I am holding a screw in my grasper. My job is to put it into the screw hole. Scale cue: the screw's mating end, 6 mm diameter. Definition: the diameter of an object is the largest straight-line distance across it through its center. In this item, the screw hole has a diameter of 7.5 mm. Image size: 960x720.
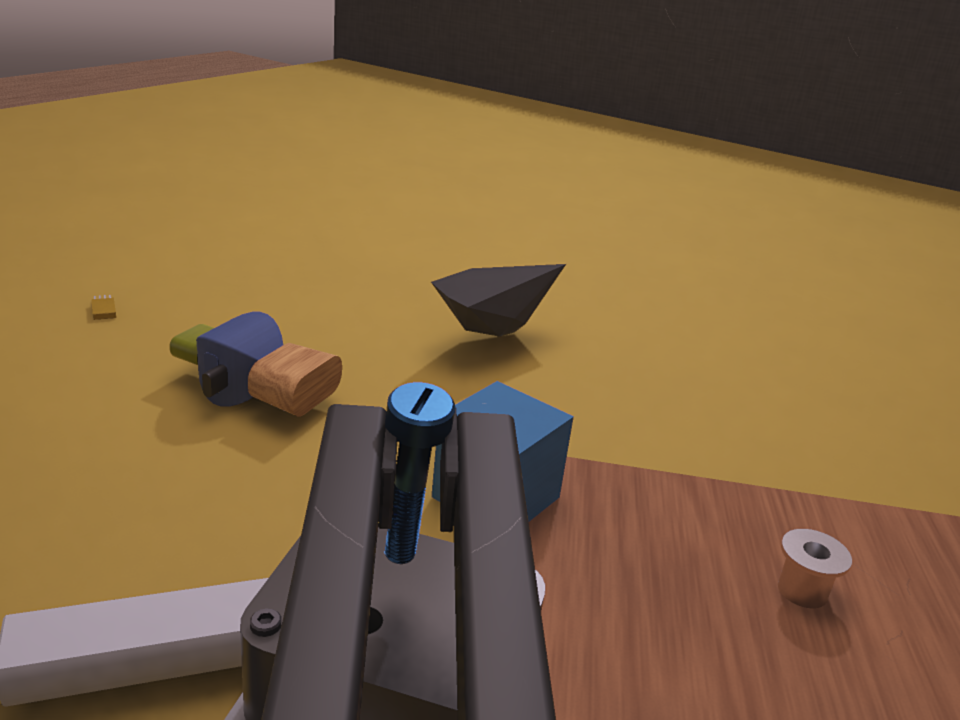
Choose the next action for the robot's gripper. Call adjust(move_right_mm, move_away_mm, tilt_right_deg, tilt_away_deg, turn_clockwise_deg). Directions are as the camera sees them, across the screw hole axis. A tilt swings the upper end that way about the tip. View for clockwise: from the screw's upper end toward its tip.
adjust(-6.2, -7.0, -3, 7, 0)
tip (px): (400, 553)
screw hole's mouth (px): (363, 620)
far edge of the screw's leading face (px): (400, 541)
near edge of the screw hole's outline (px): (362, 634)
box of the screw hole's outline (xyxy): [343, 605, 383, 634]
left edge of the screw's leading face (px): (384, 552)
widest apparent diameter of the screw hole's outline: 40 px
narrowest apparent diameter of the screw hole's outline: 29 px
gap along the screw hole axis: 11 mm
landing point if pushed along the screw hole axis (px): (397, 594)
